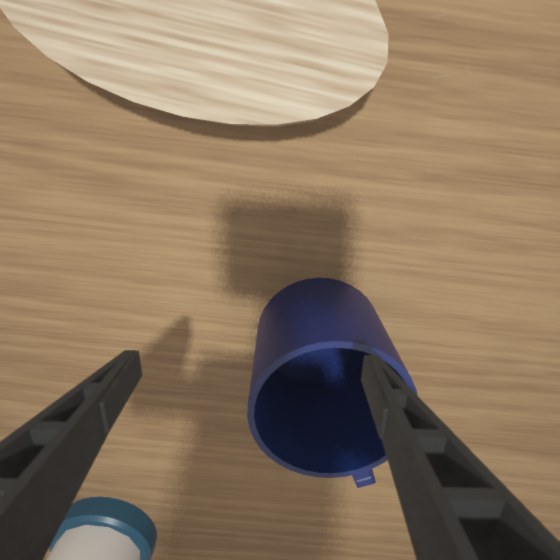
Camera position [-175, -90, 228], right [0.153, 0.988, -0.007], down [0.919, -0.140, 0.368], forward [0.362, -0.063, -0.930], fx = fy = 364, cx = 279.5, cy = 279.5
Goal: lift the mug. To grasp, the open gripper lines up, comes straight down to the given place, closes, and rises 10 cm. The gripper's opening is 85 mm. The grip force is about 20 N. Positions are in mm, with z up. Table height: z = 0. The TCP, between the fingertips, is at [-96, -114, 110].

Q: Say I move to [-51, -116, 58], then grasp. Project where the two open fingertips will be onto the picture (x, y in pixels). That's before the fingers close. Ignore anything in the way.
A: [195, 376] and [346, 379]

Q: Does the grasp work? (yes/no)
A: yes
